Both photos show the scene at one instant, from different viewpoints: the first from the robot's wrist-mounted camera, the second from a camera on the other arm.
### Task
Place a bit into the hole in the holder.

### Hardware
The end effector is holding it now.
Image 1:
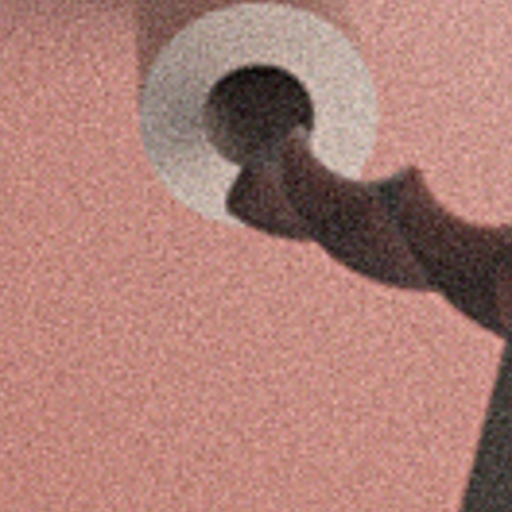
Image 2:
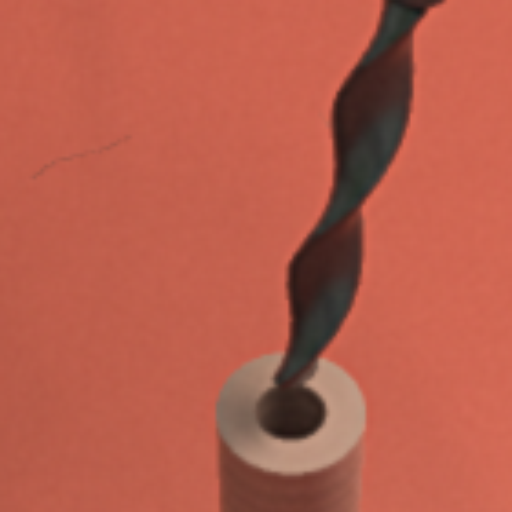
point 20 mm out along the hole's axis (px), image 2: [291, 272]
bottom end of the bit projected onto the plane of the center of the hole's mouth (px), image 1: [260, 133]
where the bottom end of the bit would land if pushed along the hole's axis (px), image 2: [295, 420]
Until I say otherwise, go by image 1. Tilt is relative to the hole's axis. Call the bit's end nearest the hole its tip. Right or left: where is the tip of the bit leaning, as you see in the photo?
left
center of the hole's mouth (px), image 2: [290, 411]
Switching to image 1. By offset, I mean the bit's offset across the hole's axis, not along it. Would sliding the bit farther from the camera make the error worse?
Yes
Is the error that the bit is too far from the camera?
Yes
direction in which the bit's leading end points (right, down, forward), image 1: [-0.30, -0.07, 0.95]
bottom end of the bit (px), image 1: [267, 174]
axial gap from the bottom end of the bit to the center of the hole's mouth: 7.3 mm
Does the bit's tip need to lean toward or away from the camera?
It needs to lean toward the camera.
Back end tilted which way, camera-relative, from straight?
Toward the camera.
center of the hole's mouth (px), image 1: [258, 116]
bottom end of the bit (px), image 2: [295, 372]
